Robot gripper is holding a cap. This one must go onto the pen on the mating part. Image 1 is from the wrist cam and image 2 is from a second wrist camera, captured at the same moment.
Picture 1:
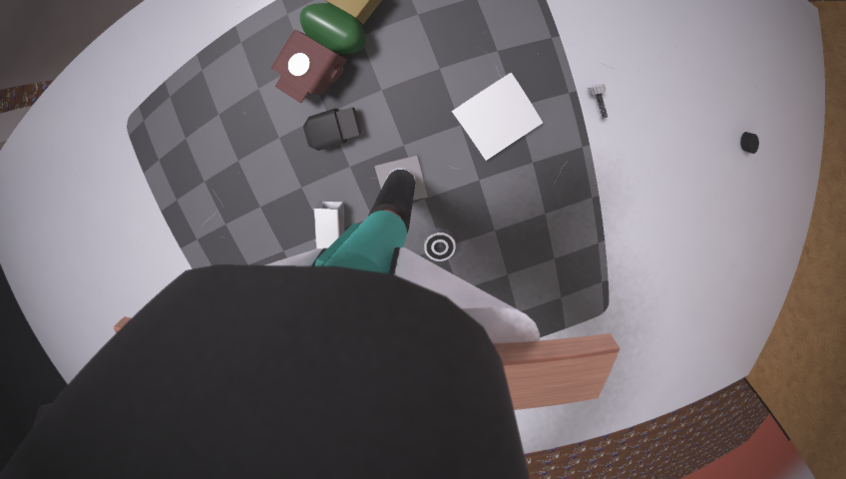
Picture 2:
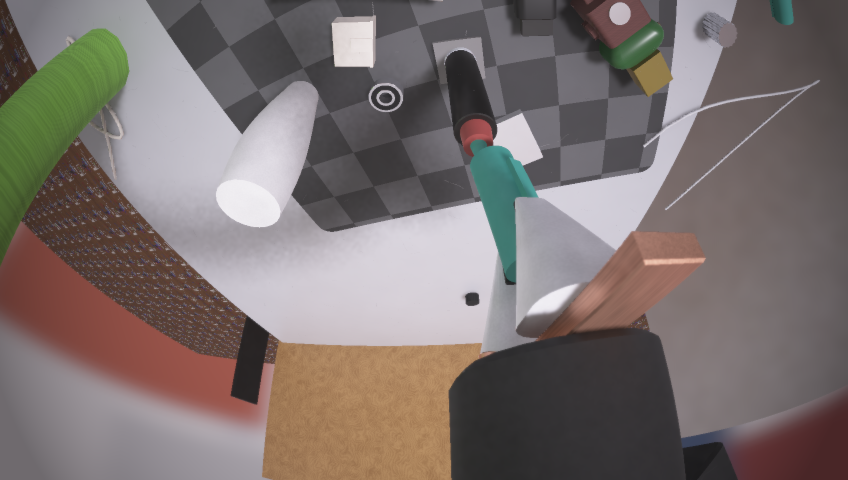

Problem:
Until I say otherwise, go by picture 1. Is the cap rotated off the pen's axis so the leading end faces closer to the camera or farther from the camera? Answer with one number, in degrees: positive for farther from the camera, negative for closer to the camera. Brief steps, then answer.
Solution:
Leading end at (384, 232)
30 mm back along its center line: (370, 255)
If it were straight, that would be at (374, 265)
The difference has a component of 8.1 px closer to the camera
At about 2.44 px/mm, that's 8.1 / 2.44 = 3.3 mm
Its back end leans asin(3.3 / 30) = 6° that way, so its leading end points farther from the camera
Answer: 6

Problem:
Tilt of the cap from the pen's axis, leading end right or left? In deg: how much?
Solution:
4 degrees right

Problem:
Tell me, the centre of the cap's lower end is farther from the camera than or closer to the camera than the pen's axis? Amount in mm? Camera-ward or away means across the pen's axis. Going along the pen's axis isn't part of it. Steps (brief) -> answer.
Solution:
Picture 1: leading end at (384, 232), pen at (382, 240)
Picture 2: leading end at (491, 162), pen at (480, 156)
Let g be the gap along the axis, d the offset away from picture 1's camera, and s the offset to the right in picture 1
s ≈ -0.5 mm
In picture 1 it looks -3.3 mm out along the axis: 0.43 g + 0.9 d = -3.3
In picture 2 it looks 3.9 mm out along the axis: 0.65 g - 0.46 d + 0.61 s = 3.9
Solving: g = 2.9 mm, d = -5.1 mm
Answer: 5.1 mm closer
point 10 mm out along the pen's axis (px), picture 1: (380, 249)
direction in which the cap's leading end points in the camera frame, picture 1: [0.05, -0.29, 0.96]
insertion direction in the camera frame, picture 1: [0.01, -0.41, 0.91]
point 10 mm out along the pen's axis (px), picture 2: (483, 170)
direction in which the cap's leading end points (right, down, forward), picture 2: [-0.13, -0.79, 0.61]
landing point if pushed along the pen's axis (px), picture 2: (490, 158)
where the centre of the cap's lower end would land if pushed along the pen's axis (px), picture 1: (385, 230)
